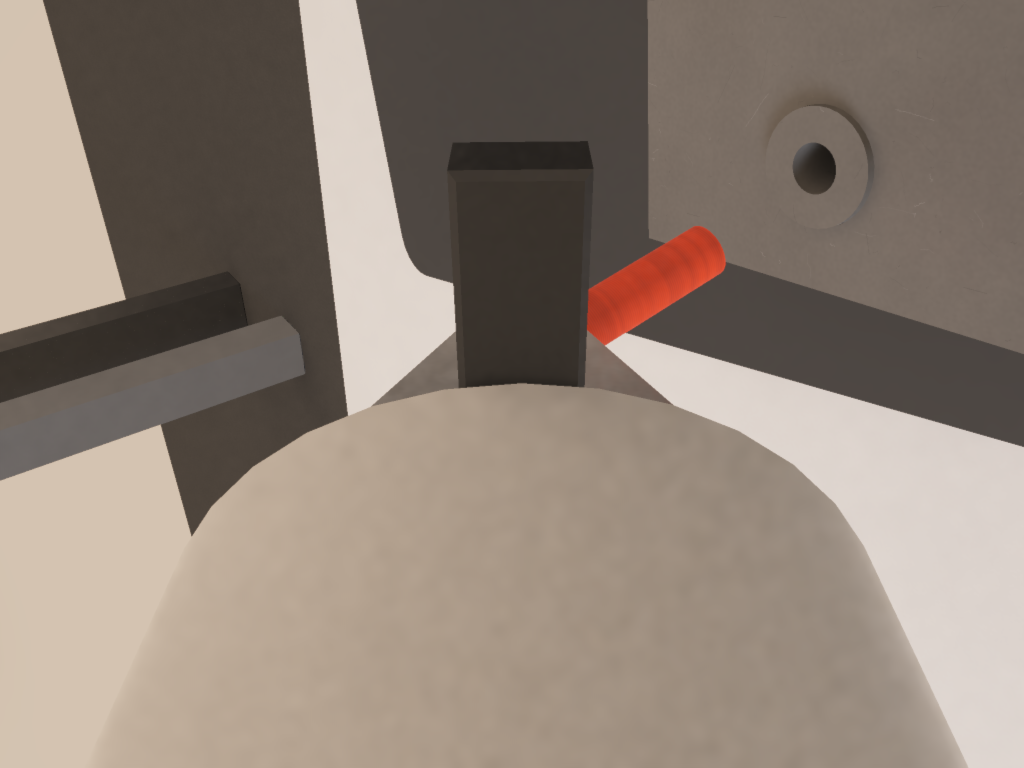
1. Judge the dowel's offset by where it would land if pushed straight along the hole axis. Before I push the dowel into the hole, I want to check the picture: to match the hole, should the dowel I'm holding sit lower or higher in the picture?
higher

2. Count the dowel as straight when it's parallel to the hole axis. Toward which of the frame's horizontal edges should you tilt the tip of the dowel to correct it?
Toward the bottom edge

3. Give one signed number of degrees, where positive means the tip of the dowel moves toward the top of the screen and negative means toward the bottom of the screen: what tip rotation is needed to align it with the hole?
-10

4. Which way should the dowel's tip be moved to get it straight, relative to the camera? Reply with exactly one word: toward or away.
away

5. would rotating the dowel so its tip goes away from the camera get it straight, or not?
yes

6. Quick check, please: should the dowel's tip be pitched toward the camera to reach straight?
No

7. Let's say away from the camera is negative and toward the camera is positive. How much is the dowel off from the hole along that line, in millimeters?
-2 mm
